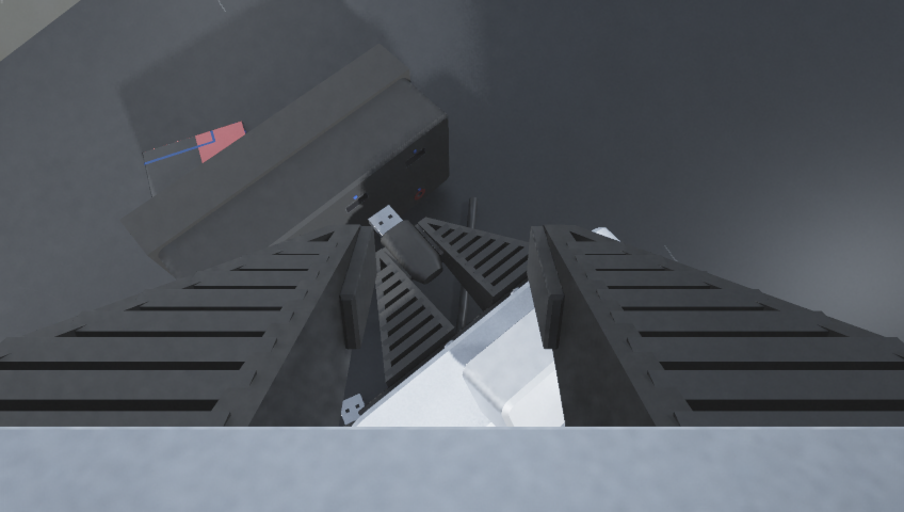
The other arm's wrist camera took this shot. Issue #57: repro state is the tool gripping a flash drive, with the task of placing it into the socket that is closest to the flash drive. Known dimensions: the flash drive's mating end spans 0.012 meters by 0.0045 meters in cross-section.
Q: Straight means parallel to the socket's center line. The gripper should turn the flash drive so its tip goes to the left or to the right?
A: So the tip goes to the left.
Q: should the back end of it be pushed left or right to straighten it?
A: right
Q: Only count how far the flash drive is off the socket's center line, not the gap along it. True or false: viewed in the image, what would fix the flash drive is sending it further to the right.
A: False
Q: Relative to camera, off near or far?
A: Near
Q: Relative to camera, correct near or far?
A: Far
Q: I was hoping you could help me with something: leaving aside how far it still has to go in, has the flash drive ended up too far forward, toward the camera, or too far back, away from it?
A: forward
